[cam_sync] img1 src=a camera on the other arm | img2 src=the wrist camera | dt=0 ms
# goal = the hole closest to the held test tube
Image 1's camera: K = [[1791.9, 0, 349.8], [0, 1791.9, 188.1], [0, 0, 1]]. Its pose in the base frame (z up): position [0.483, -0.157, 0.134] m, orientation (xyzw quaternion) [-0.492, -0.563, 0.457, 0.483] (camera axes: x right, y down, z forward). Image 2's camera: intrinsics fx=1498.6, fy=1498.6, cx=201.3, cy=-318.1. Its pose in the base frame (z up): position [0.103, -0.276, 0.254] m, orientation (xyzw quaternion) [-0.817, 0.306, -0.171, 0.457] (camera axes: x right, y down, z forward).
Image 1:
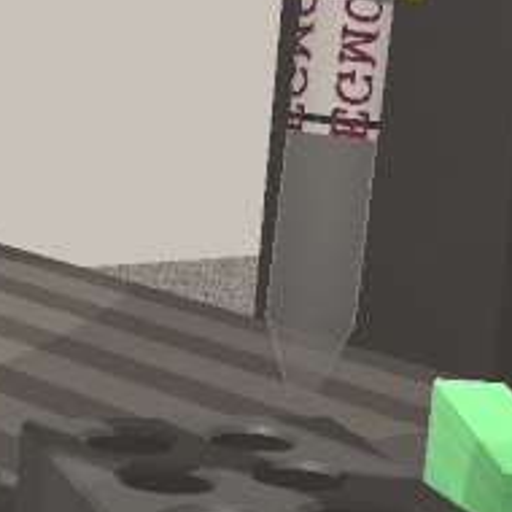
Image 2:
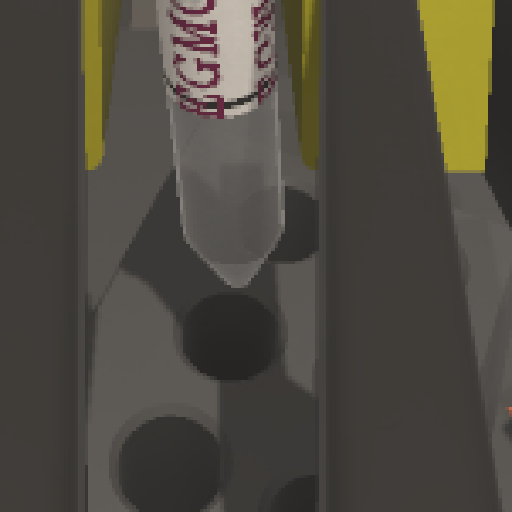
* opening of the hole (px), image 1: (298, 474)
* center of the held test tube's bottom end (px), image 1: (300, 399)
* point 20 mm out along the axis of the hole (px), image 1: (309, 354)
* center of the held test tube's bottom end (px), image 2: (238, 277)
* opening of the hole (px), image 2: (230, 330)
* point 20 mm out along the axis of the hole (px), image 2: (231, 243)
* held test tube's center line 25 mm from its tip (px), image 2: (228, 164)
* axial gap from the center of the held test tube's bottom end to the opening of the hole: 13 mm
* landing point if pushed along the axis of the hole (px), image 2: (237, 331)
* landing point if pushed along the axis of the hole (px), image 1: (293, 475)

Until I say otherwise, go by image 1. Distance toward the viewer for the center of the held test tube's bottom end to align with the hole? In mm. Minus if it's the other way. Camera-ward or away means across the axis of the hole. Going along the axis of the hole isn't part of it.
-1

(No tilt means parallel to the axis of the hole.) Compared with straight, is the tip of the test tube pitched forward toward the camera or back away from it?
The tip is pitched forward toward the camera.

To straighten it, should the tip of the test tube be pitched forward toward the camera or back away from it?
The tip should be pitched back away from the camera.

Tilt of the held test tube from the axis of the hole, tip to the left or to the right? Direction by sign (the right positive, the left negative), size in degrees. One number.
-1
